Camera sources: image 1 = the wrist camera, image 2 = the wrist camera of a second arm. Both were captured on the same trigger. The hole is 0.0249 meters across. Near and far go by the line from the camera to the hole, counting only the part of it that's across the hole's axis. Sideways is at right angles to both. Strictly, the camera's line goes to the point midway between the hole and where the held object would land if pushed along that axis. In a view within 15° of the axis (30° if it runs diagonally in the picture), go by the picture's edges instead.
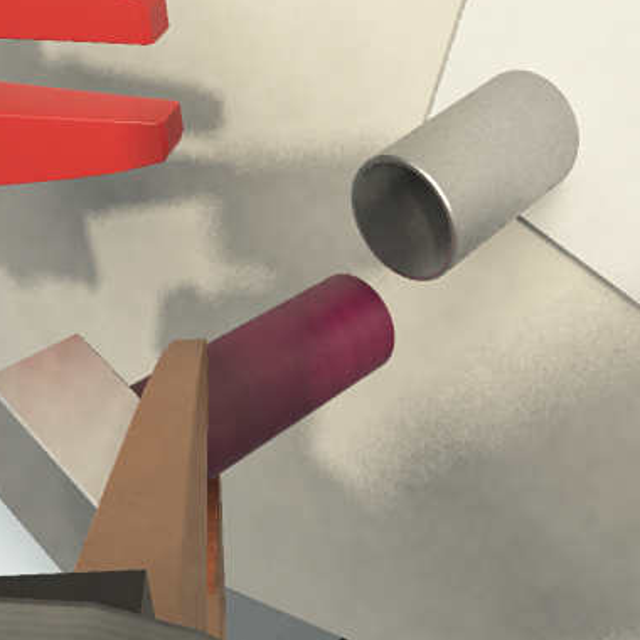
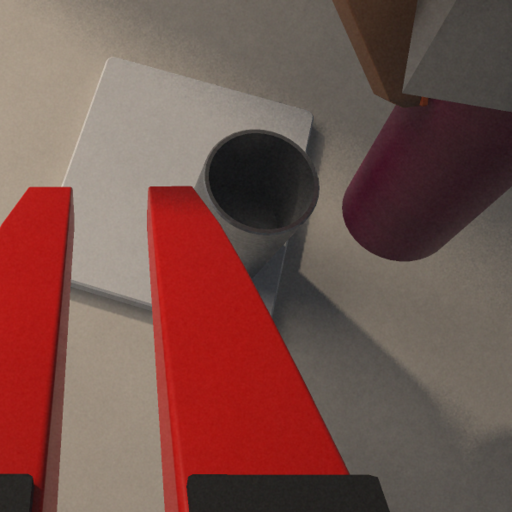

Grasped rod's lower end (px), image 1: (354, 322)
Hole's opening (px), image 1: (400, 221)
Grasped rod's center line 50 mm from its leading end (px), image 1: (190, 421)
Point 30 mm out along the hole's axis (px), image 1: (298, 295)
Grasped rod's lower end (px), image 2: (397, 211)
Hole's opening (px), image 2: (261, 179)
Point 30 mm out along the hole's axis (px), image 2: (307, 108)
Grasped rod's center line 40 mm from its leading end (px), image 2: (480, 110)
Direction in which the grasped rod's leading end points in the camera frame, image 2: [0.11, 0.34, 0.93]
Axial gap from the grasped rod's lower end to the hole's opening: 0.005 m
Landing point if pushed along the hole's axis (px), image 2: (387, 219)
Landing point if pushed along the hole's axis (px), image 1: (367, 312)
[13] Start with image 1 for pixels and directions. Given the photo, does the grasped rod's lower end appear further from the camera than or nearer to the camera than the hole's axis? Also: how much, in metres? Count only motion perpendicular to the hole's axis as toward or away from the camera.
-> Further, 0.028 m
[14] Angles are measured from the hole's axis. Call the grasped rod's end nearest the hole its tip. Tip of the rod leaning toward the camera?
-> No
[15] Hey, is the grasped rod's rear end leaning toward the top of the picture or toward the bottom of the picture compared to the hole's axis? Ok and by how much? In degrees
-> Up, 5 degrees
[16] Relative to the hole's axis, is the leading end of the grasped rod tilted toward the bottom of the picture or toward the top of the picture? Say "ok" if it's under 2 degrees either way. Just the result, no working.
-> Down
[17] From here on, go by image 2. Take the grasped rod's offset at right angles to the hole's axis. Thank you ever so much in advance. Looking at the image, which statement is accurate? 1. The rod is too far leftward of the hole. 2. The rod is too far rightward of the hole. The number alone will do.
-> 2
